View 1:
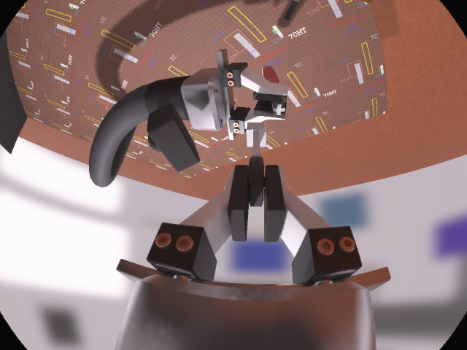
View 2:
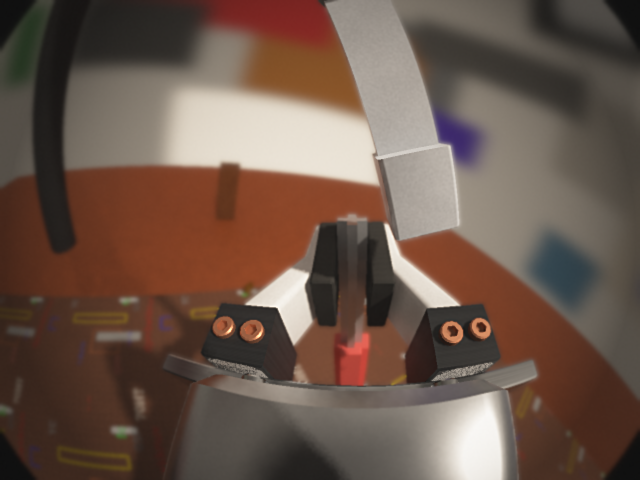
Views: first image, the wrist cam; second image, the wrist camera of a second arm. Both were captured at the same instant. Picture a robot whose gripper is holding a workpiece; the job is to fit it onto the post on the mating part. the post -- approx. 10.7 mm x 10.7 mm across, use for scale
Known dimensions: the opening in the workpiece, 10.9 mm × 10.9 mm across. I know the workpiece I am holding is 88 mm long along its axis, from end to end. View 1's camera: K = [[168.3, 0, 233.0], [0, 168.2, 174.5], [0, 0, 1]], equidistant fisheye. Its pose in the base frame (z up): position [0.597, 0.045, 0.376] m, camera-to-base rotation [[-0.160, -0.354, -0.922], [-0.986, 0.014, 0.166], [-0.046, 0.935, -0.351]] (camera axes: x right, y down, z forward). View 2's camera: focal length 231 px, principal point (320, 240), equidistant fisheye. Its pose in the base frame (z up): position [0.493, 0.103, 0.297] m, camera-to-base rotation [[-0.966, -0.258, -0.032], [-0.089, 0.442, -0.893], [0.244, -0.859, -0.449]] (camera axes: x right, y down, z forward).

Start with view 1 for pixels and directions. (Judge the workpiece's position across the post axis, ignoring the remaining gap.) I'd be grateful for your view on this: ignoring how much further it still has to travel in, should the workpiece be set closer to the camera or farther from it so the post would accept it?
closer

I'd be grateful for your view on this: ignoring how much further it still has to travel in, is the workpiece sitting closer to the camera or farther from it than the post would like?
farther

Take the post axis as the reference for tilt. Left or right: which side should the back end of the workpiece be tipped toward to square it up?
Left

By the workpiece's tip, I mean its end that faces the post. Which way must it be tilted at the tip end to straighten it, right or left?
right

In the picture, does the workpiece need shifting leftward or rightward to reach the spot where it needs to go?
It needs shifting rightward.

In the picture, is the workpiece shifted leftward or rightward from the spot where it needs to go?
It's shifted leftward.

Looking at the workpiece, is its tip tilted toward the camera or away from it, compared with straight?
away
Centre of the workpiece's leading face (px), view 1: (256, 130)
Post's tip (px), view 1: (279, 109)
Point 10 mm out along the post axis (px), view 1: (280, 115)
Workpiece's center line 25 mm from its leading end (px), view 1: (256, 141)
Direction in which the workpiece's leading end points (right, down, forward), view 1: [0.11, -0.61, 0.78]
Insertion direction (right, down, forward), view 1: [0.09, -0.78, 0.62]
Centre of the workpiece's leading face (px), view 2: (420, 221)
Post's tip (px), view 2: (352, 219)
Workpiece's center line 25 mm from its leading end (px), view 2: (400, 122)
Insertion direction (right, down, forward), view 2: [0.07, 0.90, 0.44]
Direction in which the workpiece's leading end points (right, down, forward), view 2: [0.30, 0.87, 0.39]
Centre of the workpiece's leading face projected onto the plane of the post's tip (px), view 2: (417, 247)
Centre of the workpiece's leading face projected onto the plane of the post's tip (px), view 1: (256, 125)

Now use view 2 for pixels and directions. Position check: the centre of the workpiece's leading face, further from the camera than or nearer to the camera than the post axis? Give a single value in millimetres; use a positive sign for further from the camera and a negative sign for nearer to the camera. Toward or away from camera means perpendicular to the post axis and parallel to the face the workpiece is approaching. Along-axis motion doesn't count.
-18.7

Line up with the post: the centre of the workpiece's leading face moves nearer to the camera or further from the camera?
Further
